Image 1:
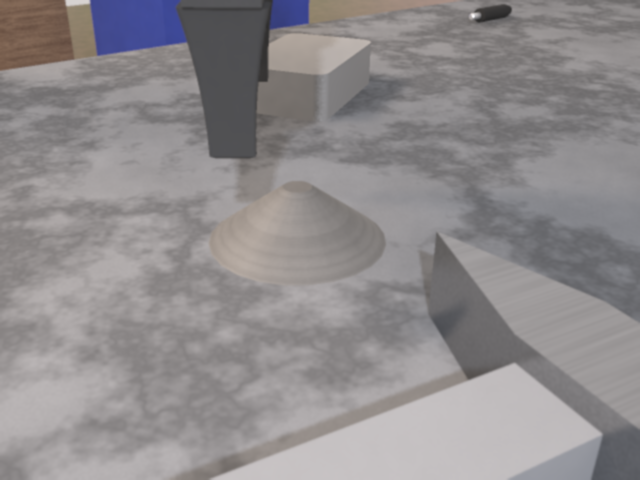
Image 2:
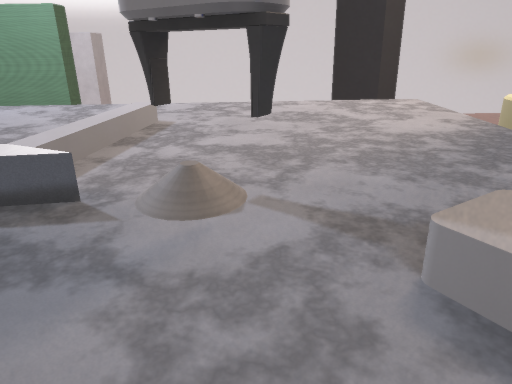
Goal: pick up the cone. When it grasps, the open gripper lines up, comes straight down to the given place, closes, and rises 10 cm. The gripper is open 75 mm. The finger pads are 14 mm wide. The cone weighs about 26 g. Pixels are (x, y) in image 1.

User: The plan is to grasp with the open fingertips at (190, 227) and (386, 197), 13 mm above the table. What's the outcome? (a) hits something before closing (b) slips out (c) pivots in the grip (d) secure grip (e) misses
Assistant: b
